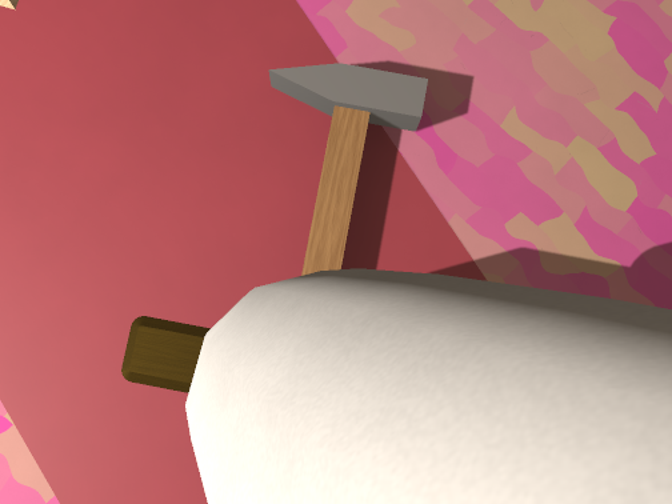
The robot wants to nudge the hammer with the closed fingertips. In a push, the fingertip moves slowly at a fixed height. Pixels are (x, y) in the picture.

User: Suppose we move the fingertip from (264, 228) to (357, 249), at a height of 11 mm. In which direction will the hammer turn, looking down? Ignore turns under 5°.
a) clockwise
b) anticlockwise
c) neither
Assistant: b
